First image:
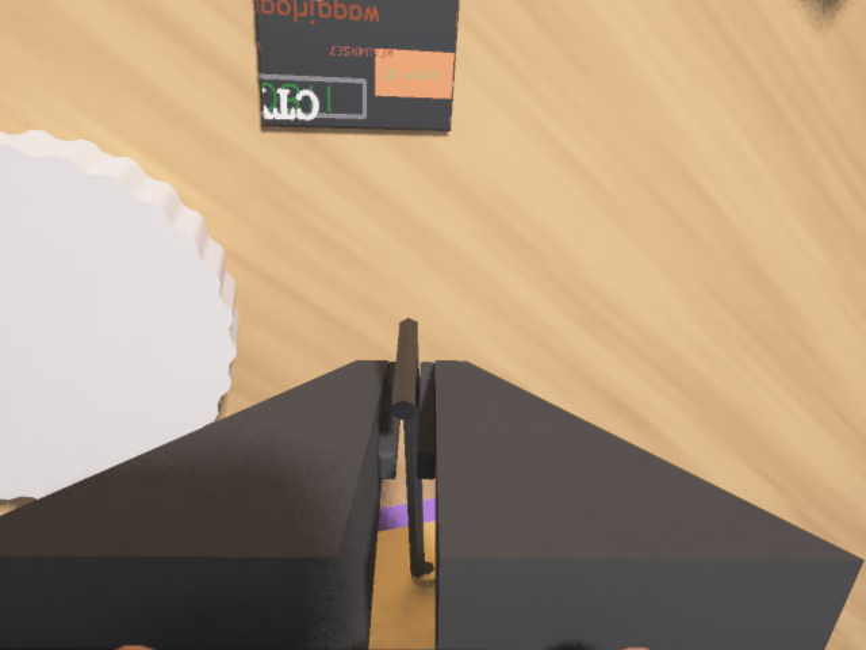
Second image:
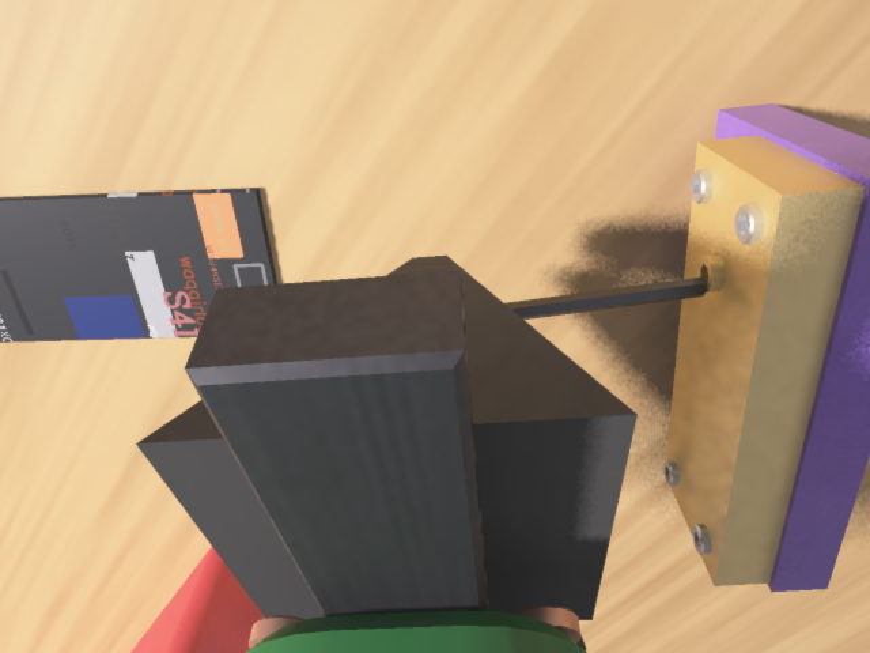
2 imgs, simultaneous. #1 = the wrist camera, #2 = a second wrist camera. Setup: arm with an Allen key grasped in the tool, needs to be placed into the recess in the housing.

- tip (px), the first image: (417, 571)
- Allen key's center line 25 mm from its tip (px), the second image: (540, 308)
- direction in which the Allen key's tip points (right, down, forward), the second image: [0.99, -0.13, -0.03]
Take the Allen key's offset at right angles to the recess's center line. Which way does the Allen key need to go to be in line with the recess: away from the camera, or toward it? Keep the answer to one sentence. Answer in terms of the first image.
It needs to go away from the camera.
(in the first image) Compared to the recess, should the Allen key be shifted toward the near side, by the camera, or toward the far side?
Toward the far side, 1.0 mm.
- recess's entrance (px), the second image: (704, 273)
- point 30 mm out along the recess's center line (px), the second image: (506, 292)
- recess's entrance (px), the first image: (426, 567)
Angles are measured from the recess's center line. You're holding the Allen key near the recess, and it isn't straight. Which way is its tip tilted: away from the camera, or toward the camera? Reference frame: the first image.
away
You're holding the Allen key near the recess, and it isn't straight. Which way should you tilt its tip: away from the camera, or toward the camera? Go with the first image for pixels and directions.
toward
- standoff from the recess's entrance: 0.2 mm
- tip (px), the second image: (703, 286)
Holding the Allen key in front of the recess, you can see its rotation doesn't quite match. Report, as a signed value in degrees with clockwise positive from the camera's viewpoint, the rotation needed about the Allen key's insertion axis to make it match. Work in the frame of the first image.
-14 degrees
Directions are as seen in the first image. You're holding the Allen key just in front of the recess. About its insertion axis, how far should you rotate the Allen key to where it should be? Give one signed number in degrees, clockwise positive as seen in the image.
-14°
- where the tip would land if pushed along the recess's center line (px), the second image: (704, 286)
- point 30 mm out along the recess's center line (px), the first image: (423, 438)
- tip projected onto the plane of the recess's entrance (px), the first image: (417, 572)
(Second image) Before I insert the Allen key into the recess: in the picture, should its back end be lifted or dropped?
Lifted
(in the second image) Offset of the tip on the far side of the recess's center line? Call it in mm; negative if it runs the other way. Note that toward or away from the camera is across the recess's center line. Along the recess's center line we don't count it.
0.2
